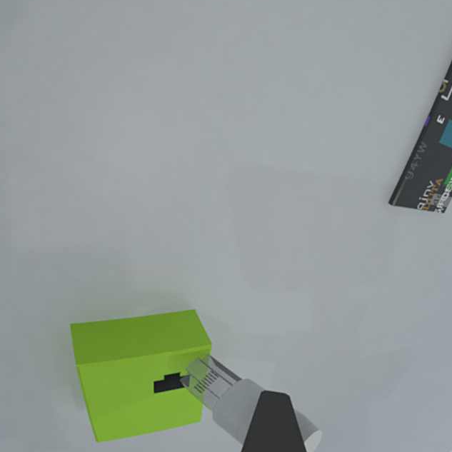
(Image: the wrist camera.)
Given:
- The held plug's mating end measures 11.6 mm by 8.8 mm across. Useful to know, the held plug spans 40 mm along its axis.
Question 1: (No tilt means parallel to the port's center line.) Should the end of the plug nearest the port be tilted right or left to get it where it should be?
right
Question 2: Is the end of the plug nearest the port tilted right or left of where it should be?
left
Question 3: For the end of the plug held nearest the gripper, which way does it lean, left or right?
right
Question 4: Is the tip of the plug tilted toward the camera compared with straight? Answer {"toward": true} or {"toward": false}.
{"toward": false}
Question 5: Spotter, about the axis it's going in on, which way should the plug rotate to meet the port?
Clockwise
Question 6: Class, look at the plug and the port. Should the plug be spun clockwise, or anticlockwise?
clockwise
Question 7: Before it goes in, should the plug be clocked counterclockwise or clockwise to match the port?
clockwise
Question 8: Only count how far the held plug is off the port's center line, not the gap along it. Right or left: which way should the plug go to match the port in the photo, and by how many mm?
Left, 8.7 mm
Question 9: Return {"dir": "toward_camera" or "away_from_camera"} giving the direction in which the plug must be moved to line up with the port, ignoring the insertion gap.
{"dir": "away_from_camera"}
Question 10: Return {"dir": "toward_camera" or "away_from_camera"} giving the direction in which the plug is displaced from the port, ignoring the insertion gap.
{"dir": "toward_camera"}
